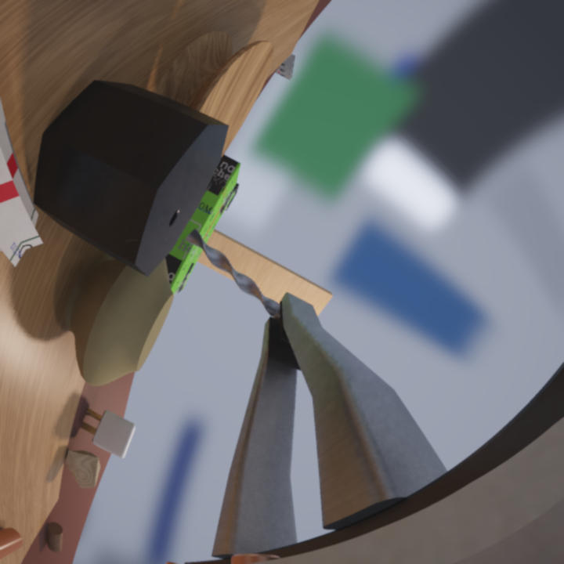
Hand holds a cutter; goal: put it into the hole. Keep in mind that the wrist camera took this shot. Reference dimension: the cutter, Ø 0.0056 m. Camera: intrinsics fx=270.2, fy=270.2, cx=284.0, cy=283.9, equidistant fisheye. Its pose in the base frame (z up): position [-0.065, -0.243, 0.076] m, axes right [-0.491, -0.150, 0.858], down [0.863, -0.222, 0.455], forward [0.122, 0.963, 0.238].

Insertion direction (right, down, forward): [-0.86, -0.45, -0.24]
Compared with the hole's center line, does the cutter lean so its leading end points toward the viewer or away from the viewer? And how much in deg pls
4° away
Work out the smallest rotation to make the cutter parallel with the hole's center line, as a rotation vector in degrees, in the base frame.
[-5, -13, 0]
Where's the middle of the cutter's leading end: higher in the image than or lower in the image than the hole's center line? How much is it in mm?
2 mm lower
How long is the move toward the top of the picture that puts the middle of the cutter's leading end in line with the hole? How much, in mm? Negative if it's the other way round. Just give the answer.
2
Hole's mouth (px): [174, 218]
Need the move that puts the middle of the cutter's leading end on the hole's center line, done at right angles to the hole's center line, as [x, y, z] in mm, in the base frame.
[-2.8, -4.9, 0.0]
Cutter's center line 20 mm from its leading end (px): [230, 270]
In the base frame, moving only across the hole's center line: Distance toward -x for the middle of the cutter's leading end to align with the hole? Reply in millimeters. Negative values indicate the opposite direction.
3
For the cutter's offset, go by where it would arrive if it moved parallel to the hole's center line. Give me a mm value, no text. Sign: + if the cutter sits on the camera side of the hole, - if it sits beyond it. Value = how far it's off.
-5
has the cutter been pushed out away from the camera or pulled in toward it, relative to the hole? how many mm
pushed out away from the camera, 5 mm
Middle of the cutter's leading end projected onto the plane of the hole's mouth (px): [174, 225]
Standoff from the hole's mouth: 7 mm
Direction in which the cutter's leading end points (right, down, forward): [-0.73, -0.66, -0.17]
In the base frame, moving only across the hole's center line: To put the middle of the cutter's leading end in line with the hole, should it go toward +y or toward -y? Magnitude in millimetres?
5 mm -y
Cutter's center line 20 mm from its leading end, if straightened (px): [238, 259]
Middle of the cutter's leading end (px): [190, 233]
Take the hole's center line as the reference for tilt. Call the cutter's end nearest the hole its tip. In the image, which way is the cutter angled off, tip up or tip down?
Tip up
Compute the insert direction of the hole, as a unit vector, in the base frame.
[0.00, 0.00, -1.00]
